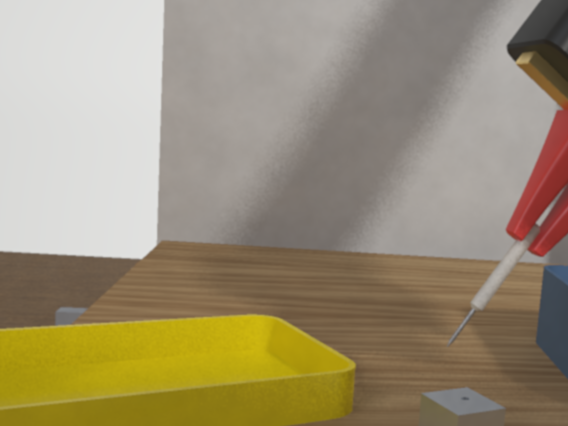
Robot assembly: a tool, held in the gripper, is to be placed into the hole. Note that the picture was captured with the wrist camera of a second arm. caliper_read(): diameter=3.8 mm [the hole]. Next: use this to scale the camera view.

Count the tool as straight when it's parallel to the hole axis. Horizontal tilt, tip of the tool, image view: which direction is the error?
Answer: Left
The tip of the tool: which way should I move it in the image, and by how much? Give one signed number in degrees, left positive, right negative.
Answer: -31°
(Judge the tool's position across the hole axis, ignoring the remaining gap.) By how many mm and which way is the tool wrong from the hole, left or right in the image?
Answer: 9.5 mm left
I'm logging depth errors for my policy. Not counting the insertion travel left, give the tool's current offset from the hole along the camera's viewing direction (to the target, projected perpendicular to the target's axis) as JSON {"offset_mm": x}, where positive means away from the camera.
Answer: {"offset_mm": 4.9}
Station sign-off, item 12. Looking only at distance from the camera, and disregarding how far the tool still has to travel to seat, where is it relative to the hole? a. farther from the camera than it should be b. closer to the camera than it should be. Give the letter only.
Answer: a
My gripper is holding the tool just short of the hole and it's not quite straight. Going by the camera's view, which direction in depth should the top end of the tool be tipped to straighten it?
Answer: Toward the camera
